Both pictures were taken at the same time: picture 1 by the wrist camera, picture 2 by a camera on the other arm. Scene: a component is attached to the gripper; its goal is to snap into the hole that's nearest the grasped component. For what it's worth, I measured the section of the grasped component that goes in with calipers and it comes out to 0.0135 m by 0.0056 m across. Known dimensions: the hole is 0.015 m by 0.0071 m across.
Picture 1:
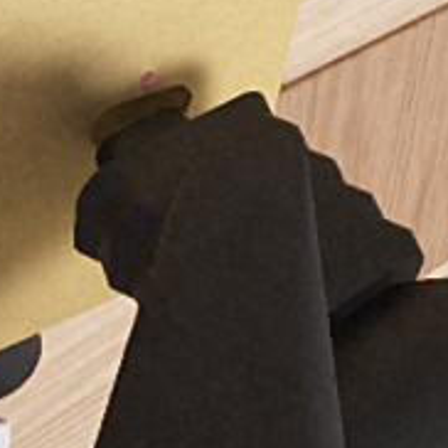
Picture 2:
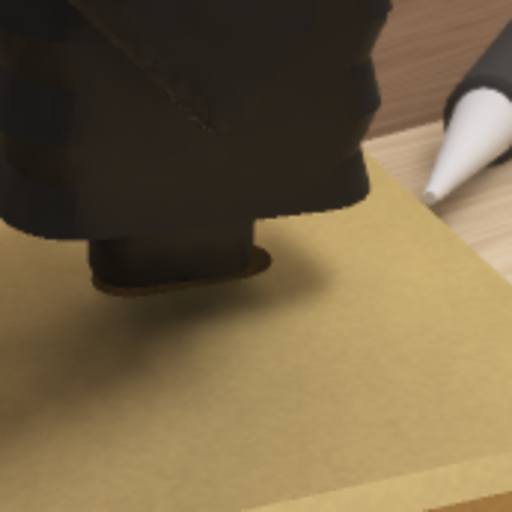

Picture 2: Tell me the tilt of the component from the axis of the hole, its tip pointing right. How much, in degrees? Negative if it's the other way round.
-5
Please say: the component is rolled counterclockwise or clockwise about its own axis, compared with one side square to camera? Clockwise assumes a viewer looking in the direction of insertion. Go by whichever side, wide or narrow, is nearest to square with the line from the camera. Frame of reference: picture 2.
counterclockwise
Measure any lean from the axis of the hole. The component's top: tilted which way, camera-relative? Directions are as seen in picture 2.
Toward the camera.
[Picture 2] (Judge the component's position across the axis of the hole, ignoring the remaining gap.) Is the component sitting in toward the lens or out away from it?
in
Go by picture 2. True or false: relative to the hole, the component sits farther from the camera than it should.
False
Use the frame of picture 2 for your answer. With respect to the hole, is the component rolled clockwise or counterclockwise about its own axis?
counterclockwise
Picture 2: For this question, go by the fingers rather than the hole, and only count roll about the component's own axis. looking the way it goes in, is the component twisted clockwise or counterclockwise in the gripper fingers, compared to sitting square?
clockwise
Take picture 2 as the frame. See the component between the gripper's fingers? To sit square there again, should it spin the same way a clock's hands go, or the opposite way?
It should spin the opposite way to a clock's hands, by 4°.
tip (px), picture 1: (137, 135)
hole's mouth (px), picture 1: (142, 116)
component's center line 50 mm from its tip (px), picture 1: (419, 417)
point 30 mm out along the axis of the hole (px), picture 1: (290, 273)
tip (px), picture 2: (171, 266)
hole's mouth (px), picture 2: (182, 269)
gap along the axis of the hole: 1 mm
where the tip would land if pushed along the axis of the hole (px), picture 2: (172, 280)
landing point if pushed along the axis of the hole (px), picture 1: (132, 129)
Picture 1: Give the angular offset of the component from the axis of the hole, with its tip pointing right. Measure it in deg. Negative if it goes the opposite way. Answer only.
-2
